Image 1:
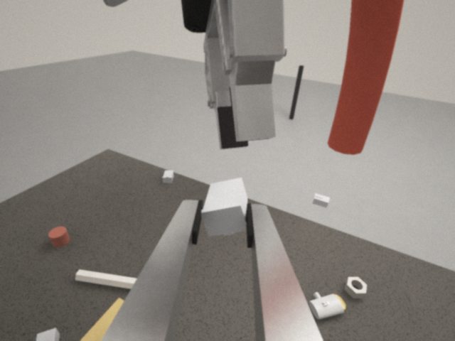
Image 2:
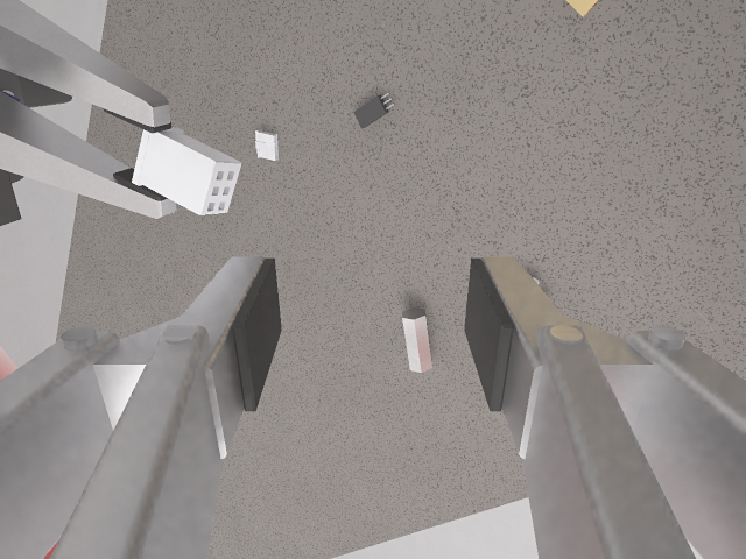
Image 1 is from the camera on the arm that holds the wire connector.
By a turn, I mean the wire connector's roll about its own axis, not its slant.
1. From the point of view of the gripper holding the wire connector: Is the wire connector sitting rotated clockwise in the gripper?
No
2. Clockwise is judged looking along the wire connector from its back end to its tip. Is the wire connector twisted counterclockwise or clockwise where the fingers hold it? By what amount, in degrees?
19 degrees counterclockwise
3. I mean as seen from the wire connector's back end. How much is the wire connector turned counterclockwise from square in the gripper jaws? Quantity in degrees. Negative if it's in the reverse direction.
19
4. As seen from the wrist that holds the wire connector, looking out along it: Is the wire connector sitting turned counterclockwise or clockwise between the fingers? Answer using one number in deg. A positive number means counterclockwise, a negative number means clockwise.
19
